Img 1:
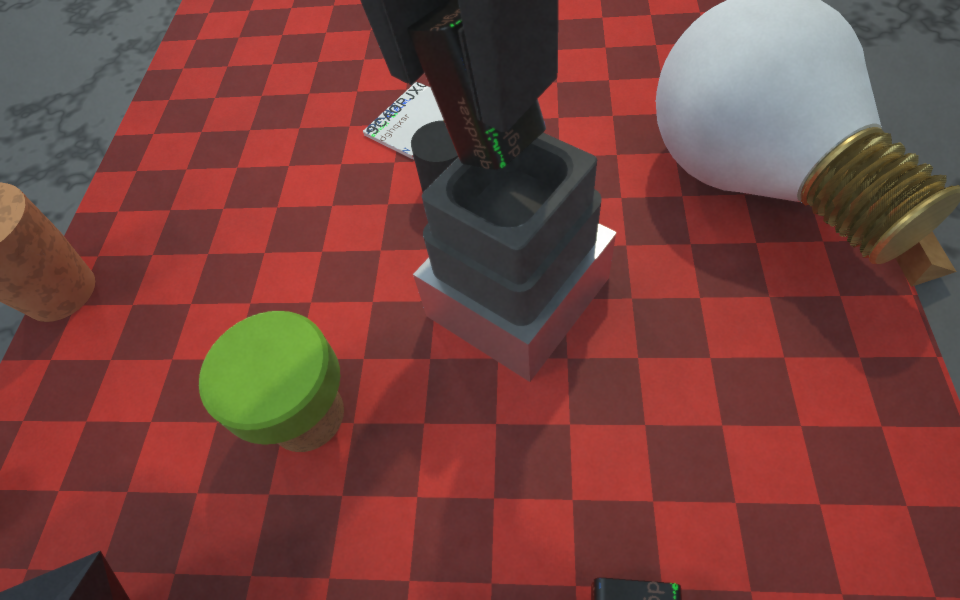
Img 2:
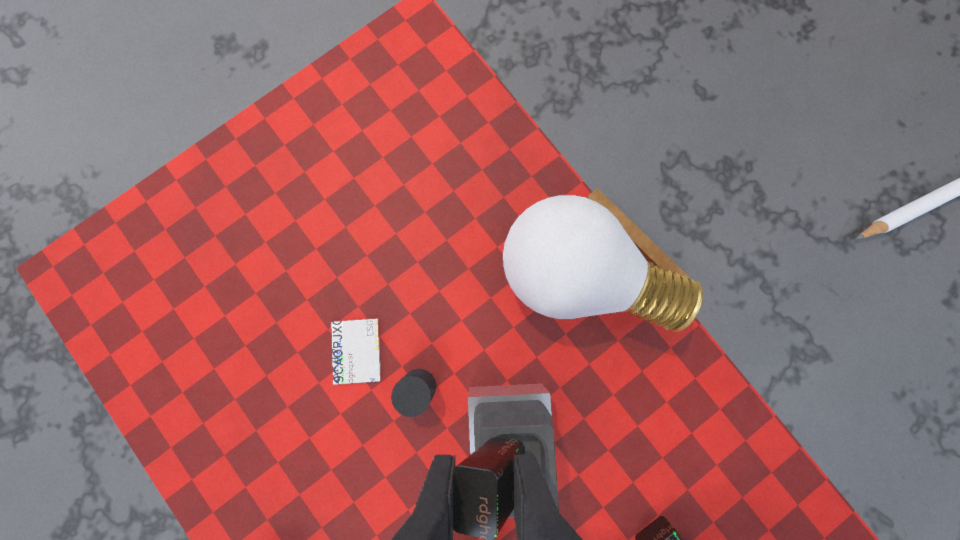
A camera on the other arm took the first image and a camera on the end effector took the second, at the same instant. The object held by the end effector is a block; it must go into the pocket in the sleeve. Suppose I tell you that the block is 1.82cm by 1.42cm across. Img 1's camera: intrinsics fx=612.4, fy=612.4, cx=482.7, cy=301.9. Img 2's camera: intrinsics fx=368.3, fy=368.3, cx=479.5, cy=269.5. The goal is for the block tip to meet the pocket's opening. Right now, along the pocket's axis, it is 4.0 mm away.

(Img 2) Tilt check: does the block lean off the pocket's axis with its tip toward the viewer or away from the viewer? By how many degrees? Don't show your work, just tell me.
away, 8 degrees
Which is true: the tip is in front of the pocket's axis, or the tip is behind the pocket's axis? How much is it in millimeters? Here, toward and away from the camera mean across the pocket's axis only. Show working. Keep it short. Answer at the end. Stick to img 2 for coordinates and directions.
Img 2: tip at x=506, y=465, pocket at x=518, y=471
Img 1: tip at x=503, y=145, pocket at x=509, y=176
Let g be the gap along the axis, d the offset away from img 2's camera, and s the offset to the right in img 2
s ≈ -3.9 mm
In img 2 it looks -2.9 mm out along the axis: 0.39 g + 0.92 d + 0.03 s = -2.9
In img 1 it looks 7.1 mm out along the axis: 0.69 g - 0.63 d - 0.36 s = 7.1
Solving: g = 4.0 mm, d = -4.7 mm
Final answer: in front, 4.7 mm
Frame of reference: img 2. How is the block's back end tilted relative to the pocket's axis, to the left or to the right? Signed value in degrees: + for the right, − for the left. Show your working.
Tip at x=506, y=465
30 mm back along its center line: x=475, y=500
If it were straight, that would be at x=513, y=510
The difference has a component of 36.4 px to the left
At about 3.51 px/mm, that's 36.4 / 3.51 = 10.4 mm
Its back end leans asin(10.4 / 30) = 20° that way, so its tip points to the right
Final answer: -20
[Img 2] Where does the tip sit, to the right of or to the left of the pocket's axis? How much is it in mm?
left, 3.9 mm
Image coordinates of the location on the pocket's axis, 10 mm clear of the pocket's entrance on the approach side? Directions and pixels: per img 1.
x=507, y=144
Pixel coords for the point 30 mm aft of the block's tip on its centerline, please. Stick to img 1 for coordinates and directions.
x=457, y=14
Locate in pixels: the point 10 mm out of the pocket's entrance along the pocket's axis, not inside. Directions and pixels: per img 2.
x=521, y=484
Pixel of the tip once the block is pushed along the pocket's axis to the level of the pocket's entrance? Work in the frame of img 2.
x=505, y=460
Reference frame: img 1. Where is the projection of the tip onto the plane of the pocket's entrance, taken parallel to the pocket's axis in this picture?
x=504, y=157
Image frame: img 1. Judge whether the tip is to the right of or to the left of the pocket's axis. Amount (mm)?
left, 0.9 mm
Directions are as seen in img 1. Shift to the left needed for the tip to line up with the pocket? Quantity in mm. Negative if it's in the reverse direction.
-0.9
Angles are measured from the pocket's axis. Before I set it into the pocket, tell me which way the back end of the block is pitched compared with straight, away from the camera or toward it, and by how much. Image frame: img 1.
Away from the camera by 17°
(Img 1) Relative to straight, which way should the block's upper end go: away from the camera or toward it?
Its upper end should go toward the camera.
